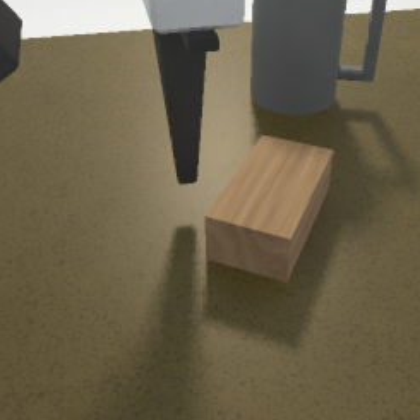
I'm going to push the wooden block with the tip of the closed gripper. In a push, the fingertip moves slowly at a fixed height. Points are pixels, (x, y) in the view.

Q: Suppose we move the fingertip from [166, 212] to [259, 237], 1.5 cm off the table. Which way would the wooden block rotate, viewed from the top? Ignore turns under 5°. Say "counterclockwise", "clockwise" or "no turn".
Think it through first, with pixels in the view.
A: In the view, it goes mostly right.
The center of mass is at [273, 201].
The push's line passes below the center of mass.
Pushing right, below the center of mass, turns it counterclockwise.
Answer: counterclockwise
